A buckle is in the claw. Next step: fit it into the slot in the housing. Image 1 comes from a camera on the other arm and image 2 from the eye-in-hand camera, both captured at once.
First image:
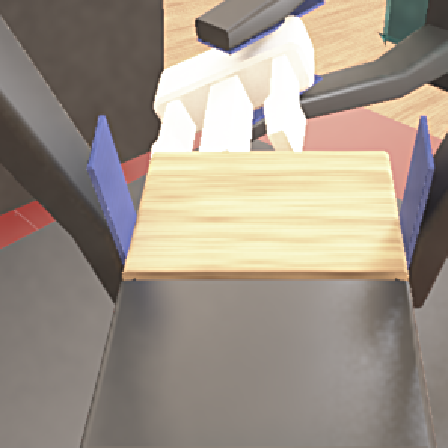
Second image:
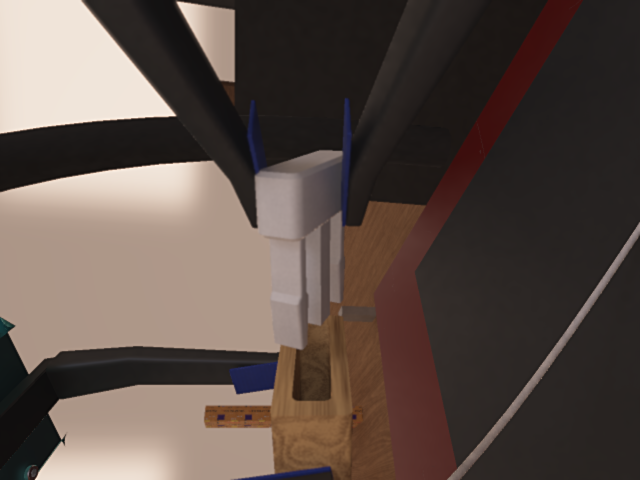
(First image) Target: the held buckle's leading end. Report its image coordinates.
(222, 172)
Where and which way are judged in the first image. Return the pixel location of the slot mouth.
(271, 192)
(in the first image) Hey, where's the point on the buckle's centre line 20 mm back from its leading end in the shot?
(229, 114)
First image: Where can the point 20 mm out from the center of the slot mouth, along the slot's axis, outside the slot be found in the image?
(273, 130)
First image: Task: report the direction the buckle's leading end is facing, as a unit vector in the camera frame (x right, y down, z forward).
[0.00, 0.75, -0.66]
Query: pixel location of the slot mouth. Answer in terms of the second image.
(312, 356)
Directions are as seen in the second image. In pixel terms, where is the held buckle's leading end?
(312, 318)
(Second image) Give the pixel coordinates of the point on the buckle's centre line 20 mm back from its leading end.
(311, 248)
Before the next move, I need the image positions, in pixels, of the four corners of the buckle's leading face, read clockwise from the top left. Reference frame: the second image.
(319, 293), (343, 298), (302, 350), (273, 342)
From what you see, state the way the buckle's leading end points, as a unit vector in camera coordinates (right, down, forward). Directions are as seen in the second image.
[0.01, 0.94, 0.34]
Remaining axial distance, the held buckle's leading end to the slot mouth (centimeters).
0.6 cm
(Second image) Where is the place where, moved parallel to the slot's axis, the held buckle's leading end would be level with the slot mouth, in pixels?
(312, 336)
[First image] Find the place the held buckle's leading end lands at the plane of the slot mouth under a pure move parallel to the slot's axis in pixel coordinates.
(220, 191)
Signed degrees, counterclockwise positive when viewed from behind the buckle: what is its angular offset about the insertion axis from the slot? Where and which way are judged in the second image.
-23
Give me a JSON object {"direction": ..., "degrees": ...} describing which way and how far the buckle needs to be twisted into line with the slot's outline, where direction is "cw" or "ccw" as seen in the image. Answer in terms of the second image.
{"direction": "ccw", "degrees": 23}
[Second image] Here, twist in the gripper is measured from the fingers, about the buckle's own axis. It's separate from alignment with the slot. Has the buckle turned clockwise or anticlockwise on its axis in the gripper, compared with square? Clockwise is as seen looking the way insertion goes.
Clockwise
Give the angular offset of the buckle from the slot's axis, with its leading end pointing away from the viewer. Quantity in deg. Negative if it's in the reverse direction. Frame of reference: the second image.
0
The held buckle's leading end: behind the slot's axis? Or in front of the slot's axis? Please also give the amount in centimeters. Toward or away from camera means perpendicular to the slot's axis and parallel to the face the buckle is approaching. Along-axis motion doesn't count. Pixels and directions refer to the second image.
0.9 cm behind
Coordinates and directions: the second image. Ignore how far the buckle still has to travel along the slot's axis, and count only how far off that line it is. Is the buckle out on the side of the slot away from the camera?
Yes
